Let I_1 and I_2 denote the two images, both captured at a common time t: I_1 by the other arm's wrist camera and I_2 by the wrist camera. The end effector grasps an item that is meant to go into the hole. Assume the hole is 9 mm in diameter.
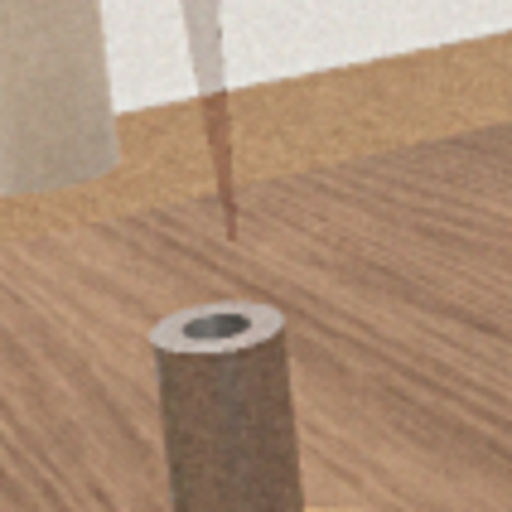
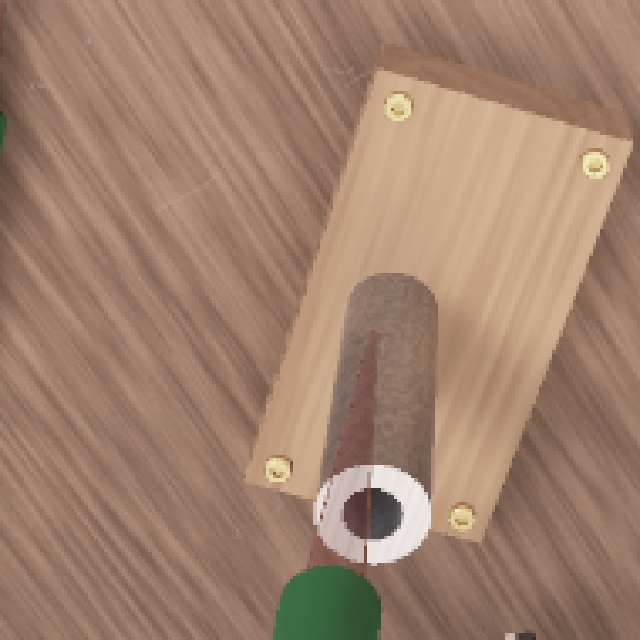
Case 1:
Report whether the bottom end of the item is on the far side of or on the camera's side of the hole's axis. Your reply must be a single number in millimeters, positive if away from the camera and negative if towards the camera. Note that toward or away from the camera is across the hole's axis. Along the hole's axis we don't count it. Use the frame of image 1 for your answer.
30.7
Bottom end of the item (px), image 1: [233, 241]
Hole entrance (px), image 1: [216, 326]
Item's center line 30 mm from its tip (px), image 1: [205, 41]
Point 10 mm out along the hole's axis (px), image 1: [208, 250]
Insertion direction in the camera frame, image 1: [0.11, 0.99, 0.07]
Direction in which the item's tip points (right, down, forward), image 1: [0.14, 0.99, 0.05]
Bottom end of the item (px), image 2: [374, 334]
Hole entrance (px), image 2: [372, 514]
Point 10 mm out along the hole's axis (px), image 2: [367, 570]
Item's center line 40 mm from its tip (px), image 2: [337, 565]
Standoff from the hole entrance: 1.2 mm
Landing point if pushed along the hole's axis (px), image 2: [375, 328]
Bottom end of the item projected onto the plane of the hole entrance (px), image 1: [234, 249]
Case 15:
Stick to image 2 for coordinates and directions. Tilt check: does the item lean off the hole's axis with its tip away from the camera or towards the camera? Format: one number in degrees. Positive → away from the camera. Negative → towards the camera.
1
